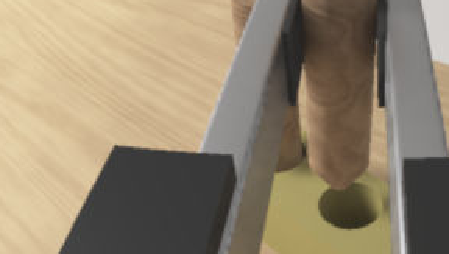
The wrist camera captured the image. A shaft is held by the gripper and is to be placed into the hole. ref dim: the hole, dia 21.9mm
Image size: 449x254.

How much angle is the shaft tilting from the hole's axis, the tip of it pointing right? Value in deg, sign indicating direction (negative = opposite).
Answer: -1.0
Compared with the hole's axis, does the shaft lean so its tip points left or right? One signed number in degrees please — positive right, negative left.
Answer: -1.0
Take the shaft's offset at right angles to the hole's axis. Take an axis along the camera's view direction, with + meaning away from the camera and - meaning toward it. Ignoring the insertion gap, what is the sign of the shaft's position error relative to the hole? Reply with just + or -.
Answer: +
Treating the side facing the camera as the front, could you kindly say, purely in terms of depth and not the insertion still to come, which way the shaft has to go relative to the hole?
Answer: Toward the front
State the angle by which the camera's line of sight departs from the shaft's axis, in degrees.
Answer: 39.3°
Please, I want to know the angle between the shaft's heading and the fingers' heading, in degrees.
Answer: 84.4°
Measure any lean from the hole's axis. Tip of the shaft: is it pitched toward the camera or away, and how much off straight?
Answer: Away, 3.6°
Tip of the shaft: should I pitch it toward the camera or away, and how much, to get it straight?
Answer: Toward, 3.6°
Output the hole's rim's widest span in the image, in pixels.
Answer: 64 px
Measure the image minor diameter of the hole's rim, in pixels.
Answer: 47 px
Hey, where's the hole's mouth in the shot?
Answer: [350, 204]
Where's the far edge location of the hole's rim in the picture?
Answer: [349, 182]
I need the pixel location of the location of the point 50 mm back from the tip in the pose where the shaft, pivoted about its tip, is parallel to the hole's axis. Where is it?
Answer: [336, 60]
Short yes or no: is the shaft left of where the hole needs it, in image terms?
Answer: Yes
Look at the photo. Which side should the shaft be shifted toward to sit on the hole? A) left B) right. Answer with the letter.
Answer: B
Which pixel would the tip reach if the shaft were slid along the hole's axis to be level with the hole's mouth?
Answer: [339, 199]
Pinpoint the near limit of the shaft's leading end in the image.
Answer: [339, 189]
